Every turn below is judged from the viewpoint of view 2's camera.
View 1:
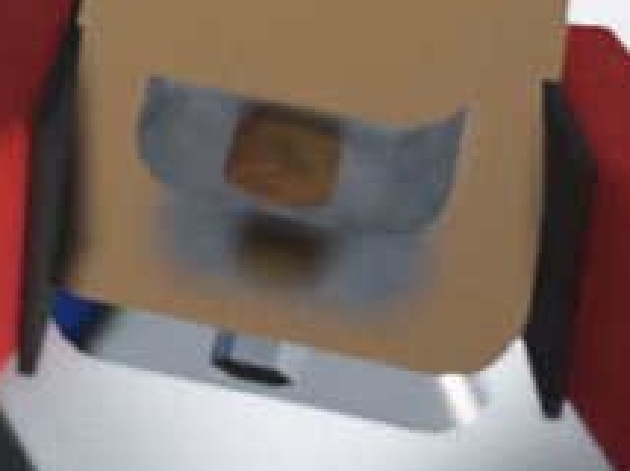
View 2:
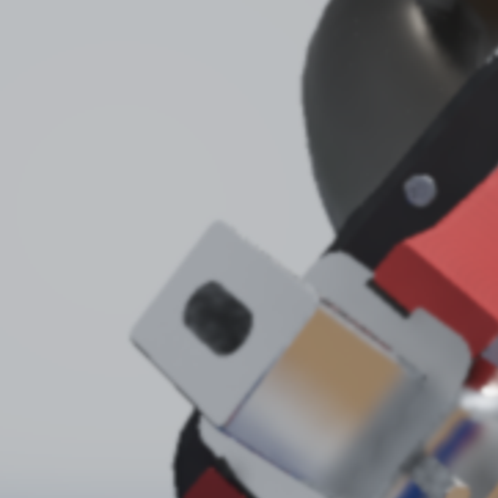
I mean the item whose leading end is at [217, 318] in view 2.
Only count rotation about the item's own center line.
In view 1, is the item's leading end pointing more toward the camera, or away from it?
Away

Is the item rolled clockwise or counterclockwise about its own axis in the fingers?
Counterclockwise

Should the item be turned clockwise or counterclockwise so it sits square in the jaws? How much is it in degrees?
8° clockwise
